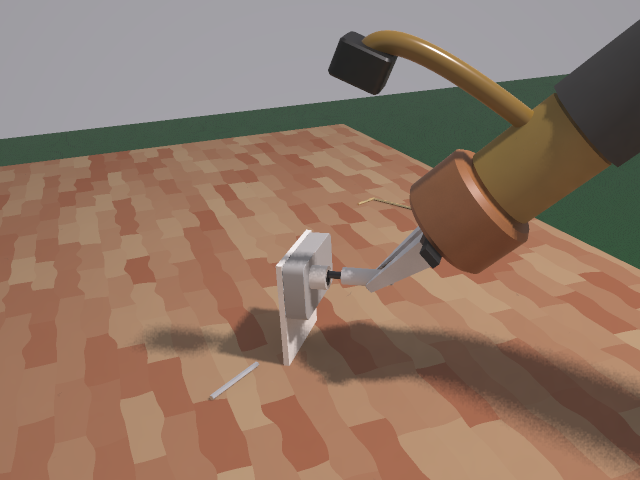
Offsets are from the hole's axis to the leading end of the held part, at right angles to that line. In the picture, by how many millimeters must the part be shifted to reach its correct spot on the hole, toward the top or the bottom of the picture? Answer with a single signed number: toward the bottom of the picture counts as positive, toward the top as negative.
+2.4 mm
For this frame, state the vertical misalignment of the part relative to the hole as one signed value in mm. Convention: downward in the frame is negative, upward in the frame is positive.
+2.4 mm
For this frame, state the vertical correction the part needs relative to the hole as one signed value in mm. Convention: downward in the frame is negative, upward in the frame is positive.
-2.4 mm
